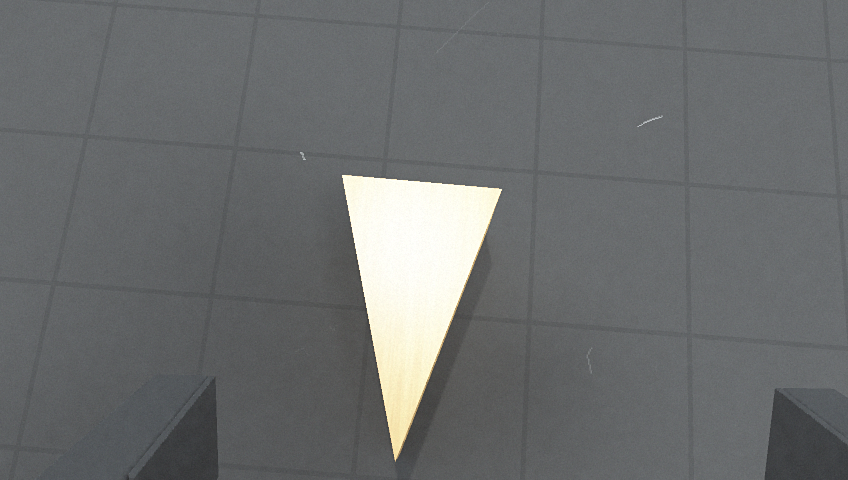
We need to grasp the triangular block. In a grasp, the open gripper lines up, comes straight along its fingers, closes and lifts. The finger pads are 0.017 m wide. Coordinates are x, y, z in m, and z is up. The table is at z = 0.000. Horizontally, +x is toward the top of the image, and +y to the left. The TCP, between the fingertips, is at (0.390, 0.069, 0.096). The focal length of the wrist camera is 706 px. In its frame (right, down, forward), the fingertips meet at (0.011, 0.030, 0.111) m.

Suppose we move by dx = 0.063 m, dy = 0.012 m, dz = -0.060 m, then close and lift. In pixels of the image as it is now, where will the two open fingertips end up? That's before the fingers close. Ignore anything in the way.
(252, 179) and (583, 187)

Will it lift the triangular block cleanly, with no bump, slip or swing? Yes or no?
Yes

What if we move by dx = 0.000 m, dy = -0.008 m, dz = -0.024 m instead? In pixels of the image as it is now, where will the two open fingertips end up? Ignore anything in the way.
(295, 426) and (750, 436)

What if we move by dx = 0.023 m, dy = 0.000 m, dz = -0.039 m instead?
(274, 316) and (669, 325)

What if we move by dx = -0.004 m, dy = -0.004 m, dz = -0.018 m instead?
(263, 450) and (742, 460)
